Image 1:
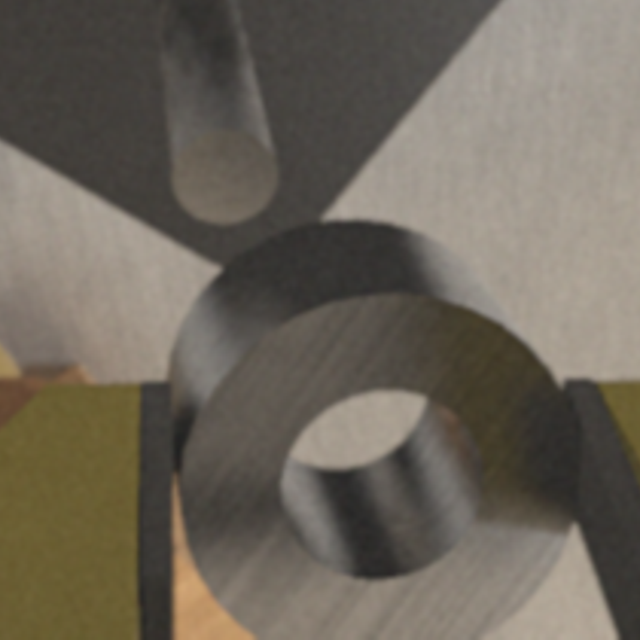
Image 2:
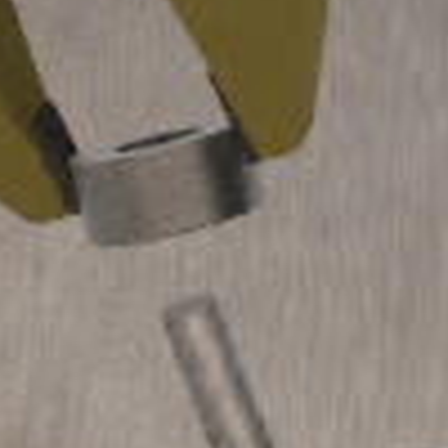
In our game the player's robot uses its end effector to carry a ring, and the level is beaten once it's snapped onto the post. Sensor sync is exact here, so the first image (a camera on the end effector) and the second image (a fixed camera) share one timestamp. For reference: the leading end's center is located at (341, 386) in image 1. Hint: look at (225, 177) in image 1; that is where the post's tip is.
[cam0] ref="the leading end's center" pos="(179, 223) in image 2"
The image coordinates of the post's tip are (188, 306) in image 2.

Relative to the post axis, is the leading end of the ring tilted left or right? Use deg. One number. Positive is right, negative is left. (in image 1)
-4
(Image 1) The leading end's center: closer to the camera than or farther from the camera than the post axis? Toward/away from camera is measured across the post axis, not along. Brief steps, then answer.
Image 1: leading end at (341, 386), post at (225, 177)
Image 2: leading end at (179, 223), post at (188, 306)
Let g be the gap along the axis, d the offset away from image 1's camera, and s the offset to the right in image 1
s ≈ 6.1 mm
In image 1 it looks 18.3 mm out along the axis: 0.51 g + 0.86 d - 0.04 s = 18.3
In image 2 it looks 13.0 mm out along the axis: 0.96 g - 0.26 d - 0.06 s = 13.0
Solving: g = 17.0 mm, d = 11.5 mm
So: farther
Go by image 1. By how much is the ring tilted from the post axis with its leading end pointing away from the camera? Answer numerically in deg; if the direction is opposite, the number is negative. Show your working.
If it were straight, the ring would be seen about 40° from end-on
It's seen about 32° from end-on
Its rear end leans 40 - 32 = 8° closer to the camera, so its leading end points farther from the camera
So: +8
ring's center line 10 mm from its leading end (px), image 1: (370, 455)
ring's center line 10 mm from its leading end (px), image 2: (163, 163)
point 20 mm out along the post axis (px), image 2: (146, 196)
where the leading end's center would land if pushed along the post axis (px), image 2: (216, 318)
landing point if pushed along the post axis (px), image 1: (310, 267)
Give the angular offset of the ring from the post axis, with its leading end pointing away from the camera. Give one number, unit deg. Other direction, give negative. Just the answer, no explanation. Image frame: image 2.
-8
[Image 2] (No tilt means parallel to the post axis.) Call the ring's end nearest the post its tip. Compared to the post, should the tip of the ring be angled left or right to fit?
Right.
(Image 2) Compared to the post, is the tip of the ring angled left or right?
Left.
